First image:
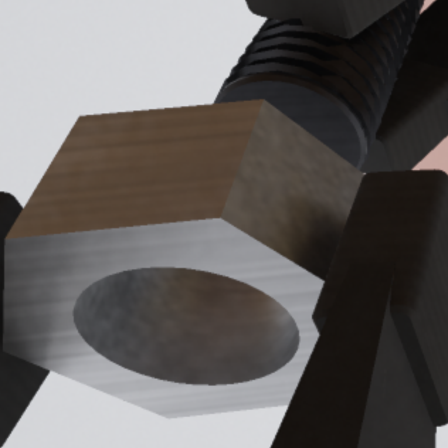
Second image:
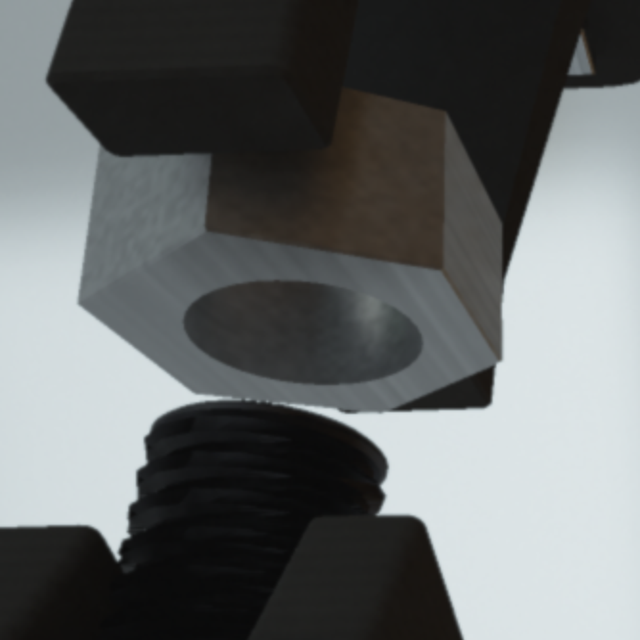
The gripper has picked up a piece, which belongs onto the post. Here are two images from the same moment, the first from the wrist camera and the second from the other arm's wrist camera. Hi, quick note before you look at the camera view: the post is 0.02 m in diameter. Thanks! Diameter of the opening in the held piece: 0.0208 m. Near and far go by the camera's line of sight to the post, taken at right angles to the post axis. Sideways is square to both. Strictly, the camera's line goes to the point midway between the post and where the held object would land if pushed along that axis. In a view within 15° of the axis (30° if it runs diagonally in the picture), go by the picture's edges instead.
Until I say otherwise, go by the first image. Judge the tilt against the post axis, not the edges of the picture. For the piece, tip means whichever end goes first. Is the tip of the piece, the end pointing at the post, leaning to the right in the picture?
No
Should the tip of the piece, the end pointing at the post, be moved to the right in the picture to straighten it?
Yes
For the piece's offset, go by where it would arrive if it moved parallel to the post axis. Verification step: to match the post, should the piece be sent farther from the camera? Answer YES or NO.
NO
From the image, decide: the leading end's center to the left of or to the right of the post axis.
Left
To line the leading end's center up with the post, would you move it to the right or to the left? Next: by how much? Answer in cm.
0.18 cm right
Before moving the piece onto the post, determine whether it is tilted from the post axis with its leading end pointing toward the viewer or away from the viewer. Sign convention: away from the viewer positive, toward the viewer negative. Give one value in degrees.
-1
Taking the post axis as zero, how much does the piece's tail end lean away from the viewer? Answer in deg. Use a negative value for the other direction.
1
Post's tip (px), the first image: (288, 139)
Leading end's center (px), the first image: (234, 209)
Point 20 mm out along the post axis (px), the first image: (232, 250)
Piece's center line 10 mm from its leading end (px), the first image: (210, 277)
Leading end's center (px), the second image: (307, 337)
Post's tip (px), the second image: (274, 448)
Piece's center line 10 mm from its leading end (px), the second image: (313, 247)
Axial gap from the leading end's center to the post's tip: 1.29 cm
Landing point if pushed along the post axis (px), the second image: (284, 459)
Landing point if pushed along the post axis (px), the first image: (270, 141)
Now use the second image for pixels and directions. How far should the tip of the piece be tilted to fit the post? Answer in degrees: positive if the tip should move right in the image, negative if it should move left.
-6°
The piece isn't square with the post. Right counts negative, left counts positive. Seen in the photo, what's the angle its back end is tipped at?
6°
